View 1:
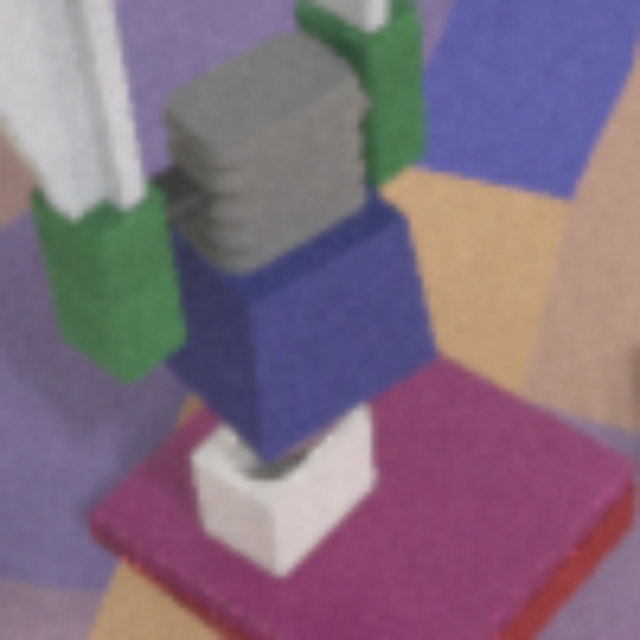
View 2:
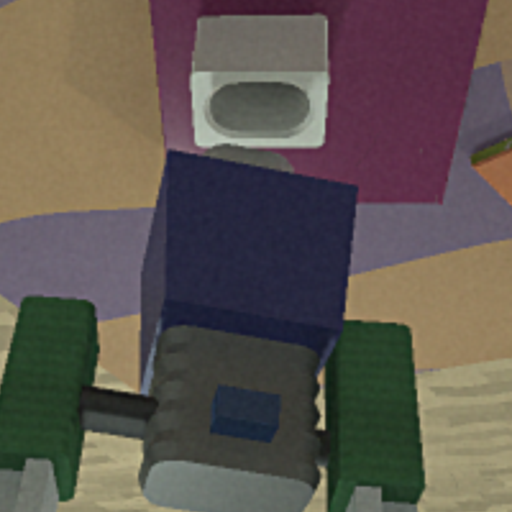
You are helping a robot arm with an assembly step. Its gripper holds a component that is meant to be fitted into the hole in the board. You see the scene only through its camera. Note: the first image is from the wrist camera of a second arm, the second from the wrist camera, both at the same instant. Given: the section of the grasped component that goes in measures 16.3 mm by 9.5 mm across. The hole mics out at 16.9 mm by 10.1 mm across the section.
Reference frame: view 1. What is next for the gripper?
Turn the component 14 degrees counterclockwise, as seen from its back end. Move the component 2.5 mm left and 5.1 mm away from the camera. Then slide it straight in.
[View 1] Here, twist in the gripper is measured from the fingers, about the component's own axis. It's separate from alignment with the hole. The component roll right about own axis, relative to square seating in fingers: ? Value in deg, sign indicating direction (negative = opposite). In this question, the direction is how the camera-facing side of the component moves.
-9
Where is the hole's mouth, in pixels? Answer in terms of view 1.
[281, 434]
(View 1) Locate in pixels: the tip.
[297, 422]
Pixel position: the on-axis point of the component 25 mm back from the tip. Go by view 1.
[283, 296]
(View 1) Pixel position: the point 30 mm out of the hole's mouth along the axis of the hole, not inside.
[262, 287]
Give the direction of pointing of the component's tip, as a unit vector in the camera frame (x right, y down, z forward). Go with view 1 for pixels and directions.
[0.13, 0.56, 0.82]
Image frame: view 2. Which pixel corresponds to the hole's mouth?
[259, 110]
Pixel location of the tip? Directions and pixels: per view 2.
[245, 168]
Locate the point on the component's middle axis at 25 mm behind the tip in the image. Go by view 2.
[239, 281]
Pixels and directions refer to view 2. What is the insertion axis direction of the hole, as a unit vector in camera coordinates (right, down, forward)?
[0.08, -0.79, 0.61]
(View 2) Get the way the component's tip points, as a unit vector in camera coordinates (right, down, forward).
[0.08, -0.79, 0.61]
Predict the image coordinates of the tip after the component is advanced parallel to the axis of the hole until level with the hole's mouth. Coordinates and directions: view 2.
[247, 136]
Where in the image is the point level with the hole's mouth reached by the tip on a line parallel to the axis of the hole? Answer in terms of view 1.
[301, 460]
